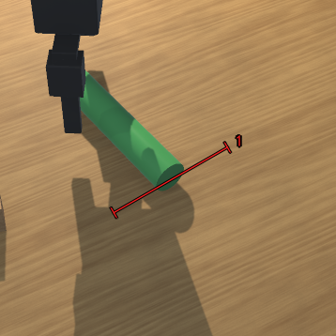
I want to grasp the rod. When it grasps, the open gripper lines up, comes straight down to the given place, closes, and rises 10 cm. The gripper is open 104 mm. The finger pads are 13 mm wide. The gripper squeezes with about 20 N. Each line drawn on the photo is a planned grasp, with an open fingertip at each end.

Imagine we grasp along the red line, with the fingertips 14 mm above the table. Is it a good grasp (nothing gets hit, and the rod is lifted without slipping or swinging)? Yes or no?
Yes
